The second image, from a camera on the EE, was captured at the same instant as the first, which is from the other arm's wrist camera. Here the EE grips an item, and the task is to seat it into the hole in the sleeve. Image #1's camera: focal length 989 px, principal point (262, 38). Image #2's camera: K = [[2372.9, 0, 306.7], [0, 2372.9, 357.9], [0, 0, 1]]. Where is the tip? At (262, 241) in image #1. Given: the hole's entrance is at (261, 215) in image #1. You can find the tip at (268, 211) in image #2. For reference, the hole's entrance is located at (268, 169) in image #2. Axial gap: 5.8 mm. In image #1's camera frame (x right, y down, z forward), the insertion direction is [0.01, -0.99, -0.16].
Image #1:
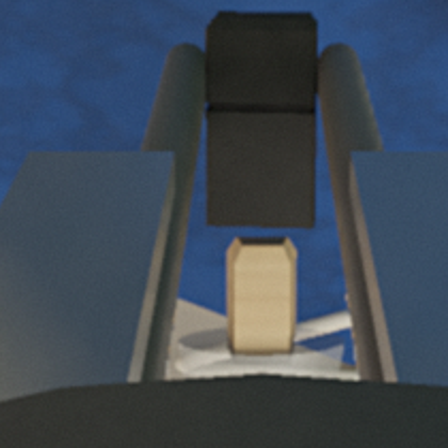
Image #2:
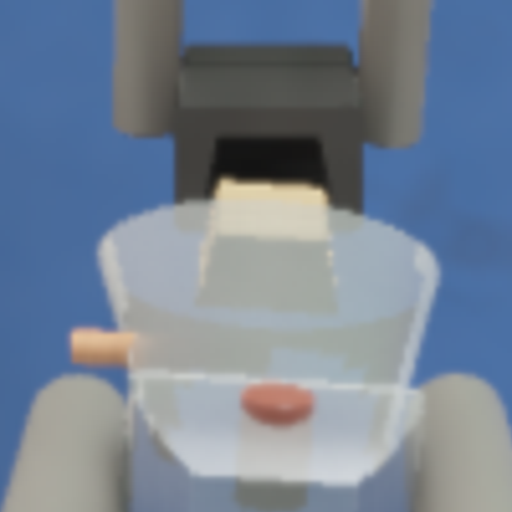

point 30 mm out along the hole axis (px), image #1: (260, 376)
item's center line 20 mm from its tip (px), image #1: (261, 347)
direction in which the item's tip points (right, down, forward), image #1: [0.01, -0.99, -0.16]
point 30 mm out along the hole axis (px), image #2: (268, 252)
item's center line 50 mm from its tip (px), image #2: (269, 378)
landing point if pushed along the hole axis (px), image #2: (268, 196)
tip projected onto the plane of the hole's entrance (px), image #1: (262, 210)
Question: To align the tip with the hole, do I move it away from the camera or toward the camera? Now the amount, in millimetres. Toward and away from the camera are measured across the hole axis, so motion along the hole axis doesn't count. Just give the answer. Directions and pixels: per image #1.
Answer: toward, 3 mm
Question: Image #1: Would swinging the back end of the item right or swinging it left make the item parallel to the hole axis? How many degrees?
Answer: 0°
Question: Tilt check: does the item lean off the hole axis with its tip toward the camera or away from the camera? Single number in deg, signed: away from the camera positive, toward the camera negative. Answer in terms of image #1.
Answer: 0
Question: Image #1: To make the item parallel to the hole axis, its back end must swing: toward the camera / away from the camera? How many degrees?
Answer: 0°
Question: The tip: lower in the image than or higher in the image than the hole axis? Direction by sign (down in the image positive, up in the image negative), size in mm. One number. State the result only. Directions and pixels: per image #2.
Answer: +3
